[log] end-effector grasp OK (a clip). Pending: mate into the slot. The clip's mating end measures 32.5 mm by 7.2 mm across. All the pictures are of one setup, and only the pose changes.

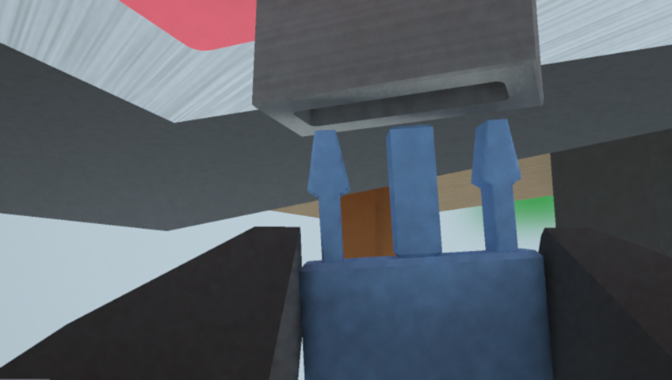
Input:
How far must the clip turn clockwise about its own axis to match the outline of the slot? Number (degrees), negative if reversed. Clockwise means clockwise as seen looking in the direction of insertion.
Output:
-23
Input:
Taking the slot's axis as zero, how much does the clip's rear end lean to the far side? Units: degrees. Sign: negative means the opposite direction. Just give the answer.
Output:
9
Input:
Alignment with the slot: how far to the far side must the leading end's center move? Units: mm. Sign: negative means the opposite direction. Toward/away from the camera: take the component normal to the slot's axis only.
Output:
-1.5
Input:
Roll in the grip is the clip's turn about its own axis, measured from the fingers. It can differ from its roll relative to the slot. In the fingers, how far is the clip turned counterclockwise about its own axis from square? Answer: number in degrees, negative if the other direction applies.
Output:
0
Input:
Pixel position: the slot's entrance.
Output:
[396, 106]

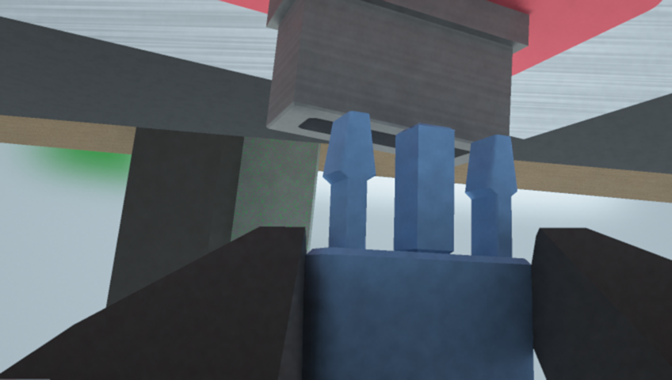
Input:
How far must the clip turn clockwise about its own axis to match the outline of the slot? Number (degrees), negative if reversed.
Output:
-1
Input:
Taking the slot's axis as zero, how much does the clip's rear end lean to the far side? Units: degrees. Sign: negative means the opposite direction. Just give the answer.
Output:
2
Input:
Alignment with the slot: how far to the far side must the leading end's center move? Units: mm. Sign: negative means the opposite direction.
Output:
13.2
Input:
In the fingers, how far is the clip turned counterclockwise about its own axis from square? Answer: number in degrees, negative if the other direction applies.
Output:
-23
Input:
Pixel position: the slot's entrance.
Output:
[386, 140]

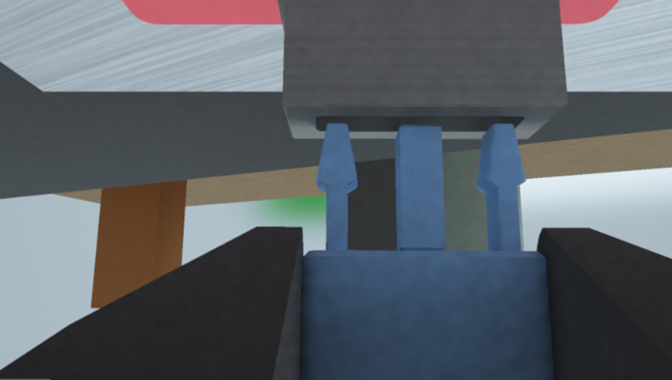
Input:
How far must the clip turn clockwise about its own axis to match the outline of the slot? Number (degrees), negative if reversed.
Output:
0
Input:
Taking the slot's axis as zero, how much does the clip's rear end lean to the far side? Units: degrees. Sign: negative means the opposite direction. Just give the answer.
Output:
0
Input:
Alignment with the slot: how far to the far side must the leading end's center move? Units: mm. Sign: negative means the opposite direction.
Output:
0.0
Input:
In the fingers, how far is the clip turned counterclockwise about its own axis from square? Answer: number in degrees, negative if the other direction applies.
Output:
0
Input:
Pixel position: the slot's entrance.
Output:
[417, 124]

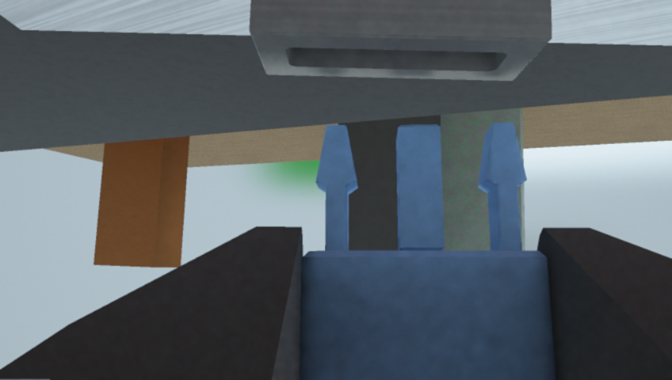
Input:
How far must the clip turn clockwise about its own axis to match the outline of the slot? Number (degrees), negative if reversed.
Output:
3
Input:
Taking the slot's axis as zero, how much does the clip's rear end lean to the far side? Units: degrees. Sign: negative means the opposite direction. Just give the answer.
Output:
-3
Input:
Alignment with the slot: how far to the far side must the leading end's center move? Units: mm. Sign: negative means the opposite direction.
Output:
-6.1
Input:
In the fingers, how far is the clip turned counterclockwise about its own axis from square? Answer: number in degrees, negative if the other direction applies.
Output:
3
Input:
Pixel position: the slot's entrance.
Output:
[394, 60]
